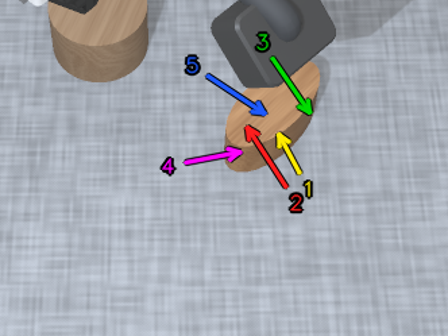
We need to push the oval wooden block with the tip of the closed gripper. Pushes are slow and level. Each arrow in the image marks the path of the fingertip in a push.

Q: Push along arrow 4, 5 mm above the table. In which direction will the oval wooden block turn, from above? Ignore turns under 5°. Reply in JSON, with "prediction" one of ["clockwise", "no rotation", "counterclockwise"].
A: {"prediction": "counterclockwise"}

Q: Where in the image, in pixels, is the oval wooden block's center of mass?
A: (271, 115)

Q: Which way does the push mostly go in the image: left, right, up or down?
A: right

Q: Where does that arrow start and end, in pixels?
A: From (185, 162) to (239, 152)
